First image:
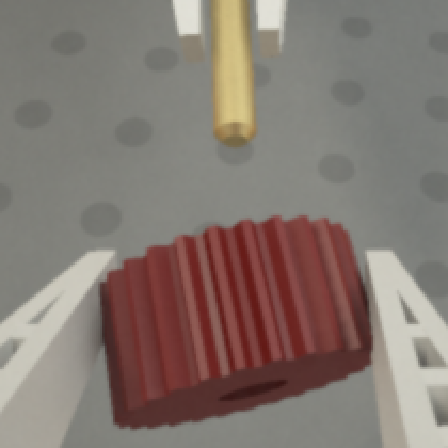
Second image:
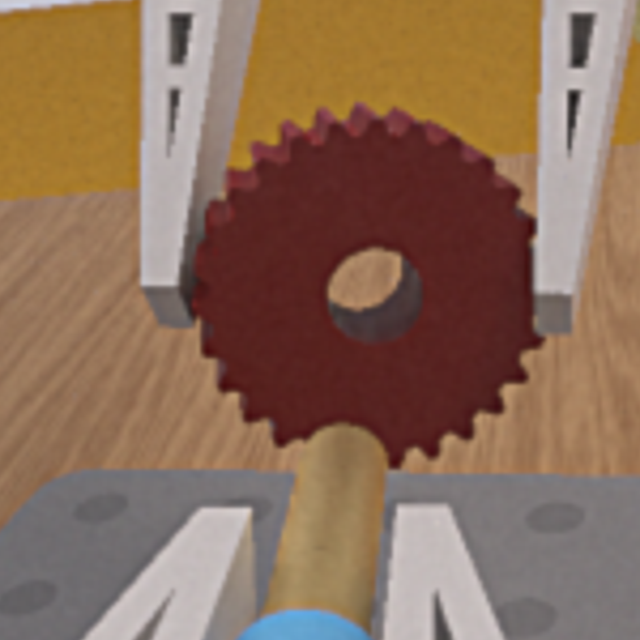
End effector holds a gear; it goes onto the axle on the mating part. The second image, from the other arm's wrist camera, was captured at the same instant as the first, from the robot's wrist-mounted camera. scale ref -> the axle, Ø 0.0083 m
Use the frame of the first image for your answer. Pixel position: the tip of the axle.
(235,141)

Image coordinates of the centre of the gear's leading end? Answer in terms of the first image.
(227,267)

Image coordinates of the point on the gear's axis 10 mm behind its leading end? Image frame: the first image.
(240,329)

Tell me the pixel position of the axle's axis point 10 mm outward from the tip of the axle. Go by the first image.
(237,188)

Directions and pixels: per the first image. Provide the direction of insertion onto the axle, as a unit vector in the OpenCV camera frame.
[-0.09, -0.83, 0.55]

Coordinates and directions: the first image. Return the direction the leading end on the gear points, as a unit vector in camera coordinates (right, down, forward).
[-0.25, -0.85, 0.46]

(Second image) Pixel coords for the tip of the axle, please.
(344,458)

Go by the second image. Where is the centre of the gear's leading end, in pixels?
(376,297)

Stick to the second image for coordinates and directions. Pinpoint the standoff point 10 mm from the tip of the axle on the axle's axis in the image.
(351,420)

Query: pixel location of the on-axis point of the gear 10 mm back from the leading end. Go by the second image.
(366,280)

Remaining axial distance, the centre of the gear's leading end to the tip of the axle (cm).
2.79 cm

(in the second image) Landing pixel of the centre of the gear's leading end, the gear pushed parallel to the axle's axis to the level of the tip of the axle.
(361,382)

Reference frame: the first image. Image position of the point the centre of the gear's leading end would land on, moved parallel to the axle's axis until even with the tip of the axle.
(222,120)

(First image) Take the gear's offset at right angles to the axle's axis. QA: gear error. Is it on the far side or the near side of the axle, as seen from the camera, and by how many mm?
Near side, 7.5 mm

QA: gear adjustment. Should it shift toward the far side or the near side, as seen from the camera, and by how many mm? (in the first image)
Far side, 7.5 mm

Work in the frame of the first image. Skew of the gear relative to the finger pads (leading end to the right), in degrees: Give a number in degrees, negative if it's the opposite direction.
-14

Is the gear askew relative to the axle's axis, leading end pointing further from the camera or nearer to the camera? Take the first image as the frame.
nearer

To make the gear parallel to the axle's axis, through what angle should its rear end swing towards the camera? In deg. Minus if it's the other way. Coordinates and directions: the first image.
4

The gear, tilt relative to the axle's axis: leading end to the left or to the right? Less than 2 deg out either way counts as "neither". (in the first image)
left

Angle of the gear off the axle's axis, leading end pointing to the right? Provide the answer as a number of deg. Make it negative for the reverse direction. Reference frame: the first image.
-10

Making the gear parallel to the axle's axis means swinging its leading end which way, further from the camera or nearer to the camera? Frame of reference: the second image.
further

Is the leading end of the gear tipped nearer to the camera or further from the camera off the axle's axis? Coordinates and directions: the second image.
nearer
